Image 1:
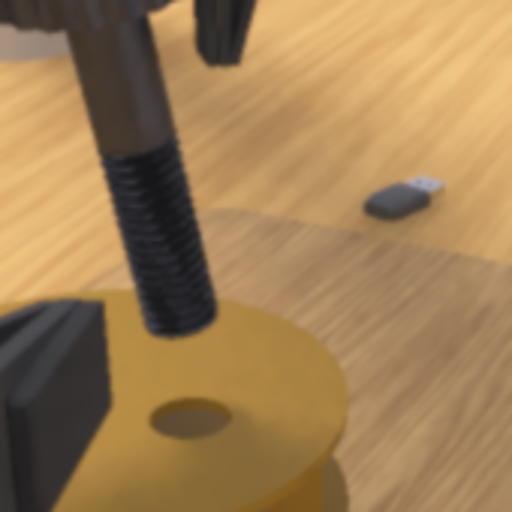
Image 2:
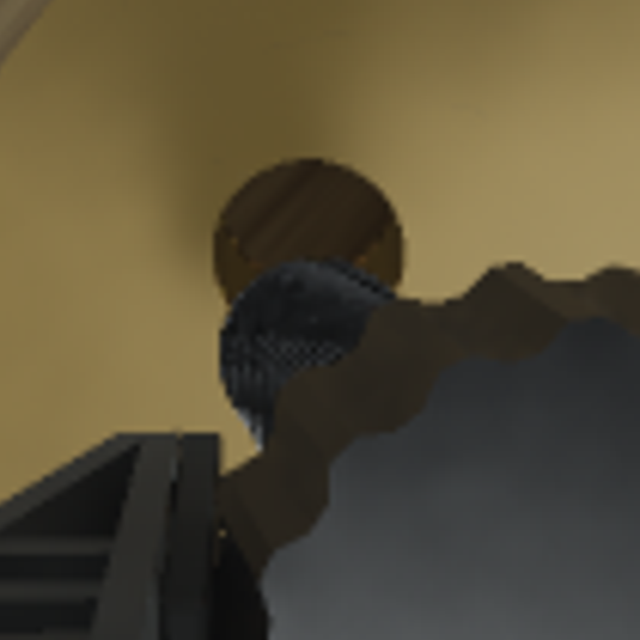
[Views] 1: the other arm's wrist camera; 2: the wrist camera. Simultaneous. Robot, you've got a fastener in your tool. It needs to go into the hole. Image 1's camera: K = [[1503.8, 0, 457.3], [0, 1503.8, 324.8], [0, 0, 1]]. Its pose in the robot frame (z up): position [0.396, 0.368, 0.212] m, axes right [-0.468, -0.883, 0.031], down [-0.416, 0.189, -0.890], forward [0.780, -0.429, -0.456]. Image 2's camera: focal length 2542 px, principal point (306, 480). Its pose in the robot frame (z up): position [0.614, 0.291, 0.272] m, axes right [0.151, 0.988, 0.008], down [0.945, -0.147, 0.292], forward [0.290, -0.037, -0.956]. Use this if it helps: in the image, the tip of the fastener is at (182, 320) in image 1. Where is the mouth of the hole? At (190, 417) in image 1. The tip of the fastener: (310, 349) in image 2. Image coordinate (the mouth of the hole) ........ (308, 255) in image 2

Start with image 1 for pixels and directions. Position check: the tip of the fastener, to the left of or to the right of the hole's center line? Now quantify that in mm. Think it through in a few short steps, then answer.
Tip at (182, 320), hole at (190, 417)
Gap along the axis ≈ 21.3 mm
Pushed straight in, it lands at (187, 410)
Its miss has a component of 2.2 px to the left
Scale that way ≈ 4.82 px/mm
Offset = 2.2 / 4.82 = 0.5 mm
So: left, 0.5 mm
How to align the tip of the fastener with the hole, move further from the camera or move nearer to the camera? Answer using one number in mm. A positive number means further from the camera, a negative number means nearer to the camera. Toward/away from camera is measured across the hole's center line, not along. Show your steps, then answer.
Tip at (182, 320), hole at (190, 417)
Gap along the axis ≈ 21.3 mm
Pushed straight in, it lands at (187, 410)
Its miss has a component of 7.9 px further from the camera
Scale that way ≈ 2.4 px/mm
Offset = 7.9 / 2.4 = 3.3 mm
So: -3.3
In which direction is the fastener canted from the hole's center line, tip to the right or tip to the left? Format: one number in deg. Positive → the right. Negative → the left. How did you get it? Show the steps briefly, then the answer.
Tip at (182, 320)
50 mm back along its center line: (125, 96)
If it were straight, that would be at (168, 85)
The difference has a component of 43.4 px to the left
At about 5.4 px/mm, that's 43.4 / 5.4 = 8.0 mm
Its back end leans asin(8.0 / 50) = 9° that way, so its tip points to the right
So: 9
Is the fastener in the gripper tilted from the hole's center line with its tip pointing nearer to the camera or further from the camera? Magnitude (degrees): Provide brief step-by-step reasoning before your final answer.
If it were straight, the fastener would be seen about 63° from end-on
It's seen about 60° from end-on
Its back end leans 63 - 60 = 3° nearer to the camera, so its tip points further from the camera
So: further, 3°
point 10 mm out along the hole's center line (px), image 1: (187, 376)
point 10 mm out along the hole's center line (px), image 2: (309, 279)
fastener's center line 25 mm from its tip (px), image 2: (372, 419)
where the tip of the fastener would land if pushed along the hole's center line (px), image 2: (308, 291)
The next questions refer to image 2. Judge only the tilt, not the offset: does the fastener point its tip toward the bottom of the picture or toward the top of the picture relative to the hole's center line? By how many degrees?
down, 2°
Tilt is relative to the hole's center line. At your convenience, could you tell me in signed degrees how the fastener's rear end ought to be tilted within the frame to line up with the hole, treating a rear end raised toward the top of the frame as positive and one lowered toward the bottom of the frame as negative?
-2°
